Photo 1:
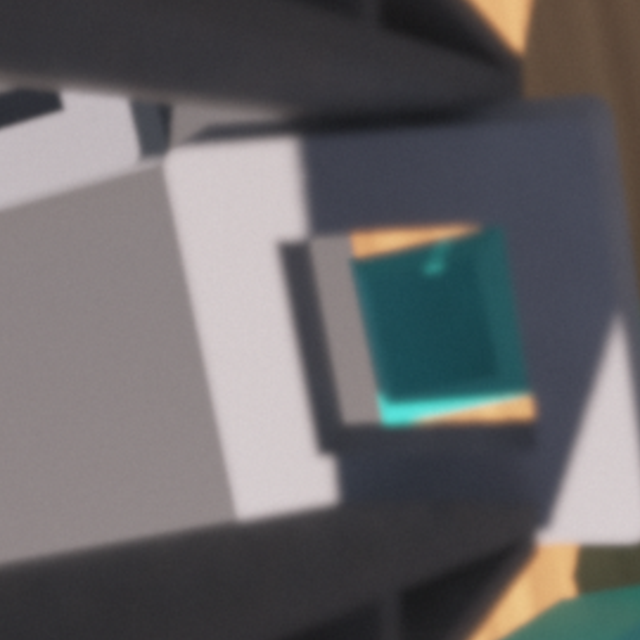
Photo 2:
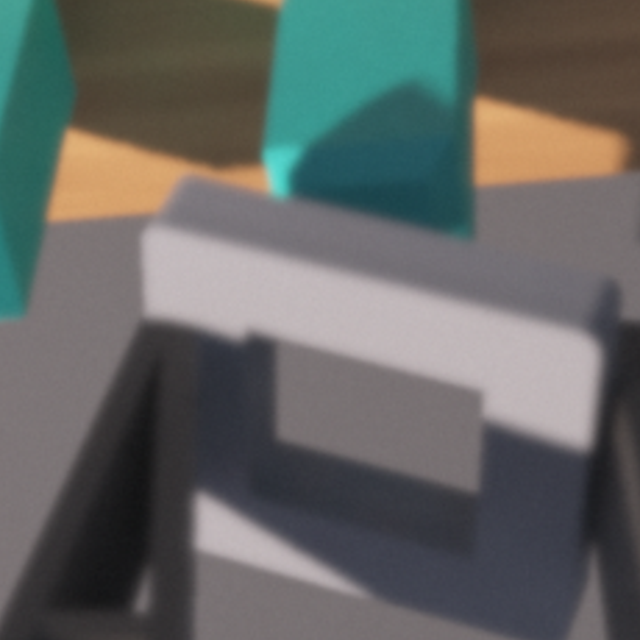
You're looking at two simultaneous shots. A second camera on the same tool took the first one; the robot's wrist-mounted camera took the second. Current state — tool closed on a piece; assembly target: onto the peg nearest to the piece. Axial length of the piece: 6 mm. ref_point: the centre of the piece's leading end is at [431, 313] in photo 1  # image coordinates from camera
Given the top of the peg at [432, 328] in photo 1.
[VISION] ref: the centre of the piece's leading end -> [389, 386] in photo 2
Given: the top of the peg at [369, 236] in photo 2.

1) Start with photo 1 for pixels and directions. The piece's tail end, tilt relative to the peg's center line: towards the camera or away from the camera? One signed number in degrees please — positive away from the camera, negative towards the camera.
-0.4
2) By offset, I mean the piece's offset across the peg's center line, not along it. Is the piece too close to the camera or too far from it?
Too close
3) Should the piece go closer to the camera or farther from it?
Farther
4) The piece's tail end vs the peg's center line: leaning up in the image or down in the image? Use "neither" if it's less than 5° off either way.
Down
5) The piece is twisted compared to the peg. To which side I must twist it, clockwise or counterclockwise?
Counterclockwise
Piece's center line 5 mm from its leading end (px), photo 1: [409, 342]
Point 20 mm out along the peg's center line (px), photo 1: [314, 357]
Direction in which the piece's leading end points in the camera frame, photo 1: [0.27, -0.35, 0.90]
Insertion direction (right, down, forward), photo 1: [0.36, -0.07, 0.93]
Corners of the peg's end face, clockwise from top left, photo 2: [295, 190], [426, 179], [442, 281], [315, 290]
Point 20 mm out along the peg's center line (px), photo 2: [357, 439]
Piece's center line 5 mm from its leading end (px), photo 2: [364, 438]
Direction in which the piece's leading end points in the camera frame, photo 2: [0.36, -0.62, 0.70]
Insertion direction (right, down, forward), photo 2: [0.08, -0.61, 0.79]
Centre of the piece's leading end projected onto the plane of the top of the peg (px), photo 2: [394, 286]
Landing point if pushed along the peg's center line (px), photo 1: [485, 301]
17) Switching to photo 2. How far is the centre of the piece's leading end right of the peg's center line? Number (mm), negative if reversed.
1.8
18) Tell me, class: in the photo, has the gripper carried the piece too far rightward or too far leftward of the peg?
It has carried it too far rightward.
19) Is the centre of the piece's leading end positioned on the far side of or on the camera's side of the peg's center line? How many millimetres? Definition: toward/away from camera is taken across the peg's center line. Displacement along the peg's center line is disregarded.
Far side, 4.3 mm
